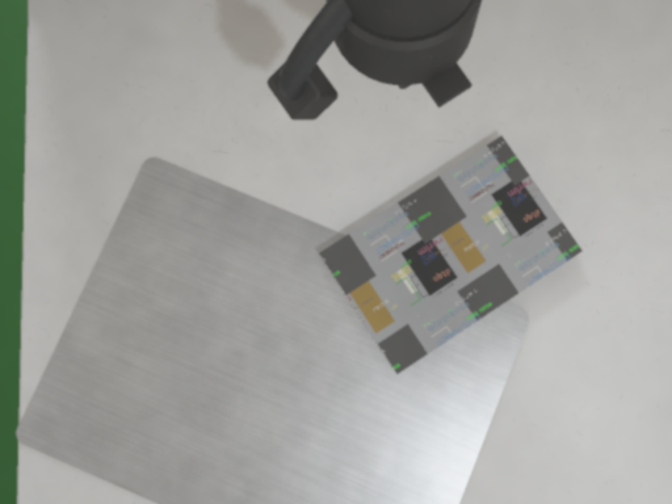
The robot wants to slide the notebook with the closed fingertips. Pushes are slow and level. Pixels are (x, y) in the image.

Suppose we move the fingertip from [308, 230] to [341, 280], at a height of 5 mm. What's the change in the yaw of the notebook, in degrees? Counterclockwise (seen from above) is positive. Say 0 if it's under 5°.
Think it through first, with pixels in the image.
In the image, it goes mostly down.
The center of mass is at [450, 253].
The push's line passes left of the center of mass.
Pushing down, left of the center of mass, turns it counterclockwise.
Answer: 14
